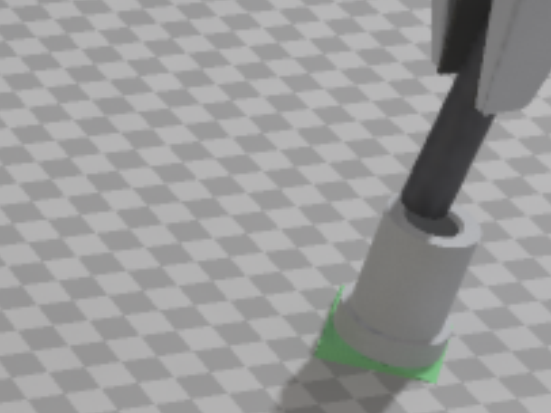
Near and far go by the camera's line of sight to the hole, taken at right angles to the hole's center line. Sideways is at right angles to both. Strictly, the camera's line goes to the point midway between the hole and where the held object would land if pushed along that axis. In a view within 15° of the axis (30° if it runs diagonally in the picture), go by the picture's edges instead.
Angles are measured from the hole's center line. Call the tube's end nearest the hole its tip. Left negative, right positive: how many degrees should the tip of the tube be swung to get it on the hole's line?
3°
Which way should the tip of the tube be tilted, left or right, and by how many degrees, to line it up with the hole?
Right, 3 degrees
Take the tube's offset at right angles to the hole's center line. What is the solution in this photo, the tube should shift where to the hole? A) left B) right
B
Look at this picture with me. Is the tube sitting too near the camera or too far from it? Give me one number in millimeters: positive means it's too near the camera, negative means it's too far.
-3.9 mm
